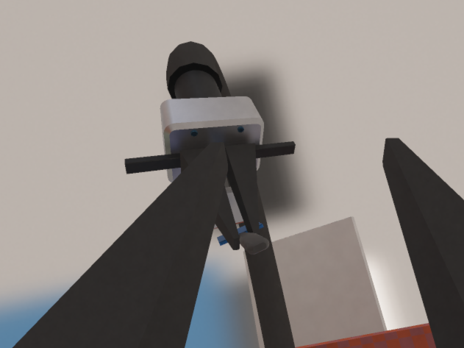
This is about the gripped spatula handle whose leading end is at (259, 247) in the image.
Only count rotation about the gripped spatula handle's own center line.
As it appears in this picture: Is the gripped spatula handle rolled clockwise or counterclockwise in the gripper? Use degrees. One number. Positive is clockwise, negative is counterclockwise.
-12
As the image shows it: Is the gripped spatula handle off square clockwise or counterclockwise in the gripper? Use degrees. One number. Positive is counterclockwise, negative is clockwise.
12
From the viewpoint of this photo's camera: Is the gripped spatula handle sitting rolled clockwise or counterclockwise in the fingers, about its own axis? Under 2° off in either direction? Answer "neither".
counterclockwise
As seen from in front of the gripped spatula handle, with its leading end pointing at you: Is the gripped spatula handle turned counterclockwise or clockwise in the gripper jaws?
counterclockwise
